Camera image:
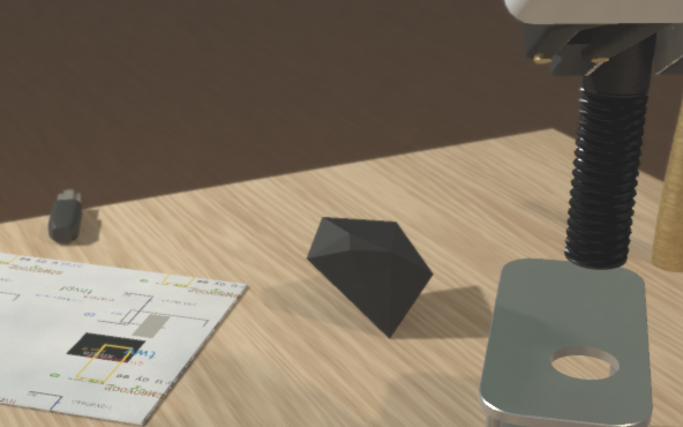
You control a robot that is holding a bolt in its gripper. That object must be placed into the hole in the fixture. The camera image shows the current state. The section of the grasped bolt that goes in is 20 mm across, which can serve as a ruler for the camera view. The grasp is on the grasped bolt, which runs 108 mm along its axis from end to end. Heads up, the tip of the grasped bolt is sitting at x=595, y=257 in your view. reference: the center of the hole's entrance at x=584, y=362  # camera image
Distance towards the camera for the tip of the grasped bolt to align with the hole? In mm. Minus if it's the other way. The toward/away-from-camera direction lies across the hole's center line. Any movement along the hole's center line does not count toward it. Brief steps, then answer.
Lower end at x=595, y=257, hole at x=584, y=362
Gap along the axis ≈ 32.3 mm
Pushed straight in, it lands at x=584, y=349
Its miss has a component of 13.0 px farther from the camera
Scale that way ≈ 1.5 px/mm
Offset = 13.0 / 1.5 = 8.7 mm
So: 8.7
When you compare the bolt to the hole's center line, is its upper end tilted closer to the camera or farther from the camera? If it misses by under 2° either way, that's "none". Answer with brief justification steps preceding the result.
Lower end at x=595, y=257
50 mm back along its center line: x=613, y=100
If it were straight, that would be at x=613, y=101
The difference has a component of 0.2 px farther from the camera
At about 1.01 px/mm, that's 0.2 / 1.01 = 0.2 mm
Its upper end leans asin(0.2 / 50) = 0° that way
So: none
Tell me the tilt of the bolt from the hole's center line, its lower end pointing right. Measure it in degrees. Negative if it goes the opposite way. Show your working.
Lower end at x=595, y=257
50 mm back along its center line: x=613, y=100
If it were straight, that would be at x=613, y=101
The difference has a component of 0.2 px left
At about 3.52 px/mm, that's 0.2 / 3.52 = 0.1 mm
Its upper end leans asin(0.1 / 50) = 0° that way
So: 0
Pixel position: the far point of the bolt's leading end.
x=596, y=246
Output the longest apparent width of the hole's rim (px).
69
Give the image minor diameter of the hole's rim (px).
33
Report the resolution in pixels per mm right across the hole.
3.2
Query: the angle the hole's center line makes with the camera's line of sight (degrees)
61
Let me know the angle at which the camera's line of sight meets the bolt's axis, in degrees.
66
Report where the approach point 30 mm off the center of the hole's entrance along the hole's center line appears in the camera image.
x=594, y=276
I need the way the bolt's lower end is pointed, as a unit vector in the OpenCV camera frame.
[-0.01, 0.90, 0.44]
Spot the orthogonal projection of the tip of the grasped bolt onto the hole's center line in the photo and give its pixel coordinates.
x=595, y=269
